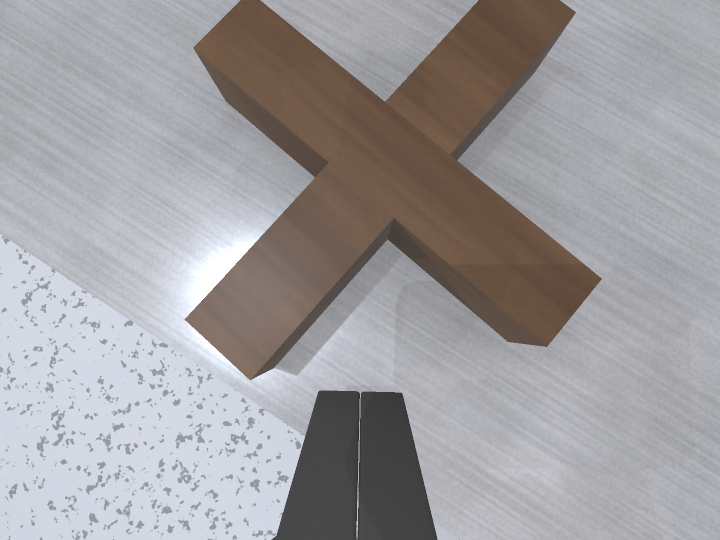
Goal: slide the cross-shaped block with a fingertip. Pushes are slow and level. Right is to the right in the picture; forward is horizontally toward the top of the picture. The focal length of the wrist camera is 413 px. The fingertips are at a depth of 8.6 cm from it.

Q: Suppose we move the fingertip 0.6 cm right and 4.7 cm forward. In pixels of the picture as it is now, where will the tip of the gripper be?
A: (388, 198)

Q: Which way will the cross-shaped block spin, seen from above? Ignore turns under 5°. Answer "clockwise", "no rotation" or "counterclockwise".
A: no rotation
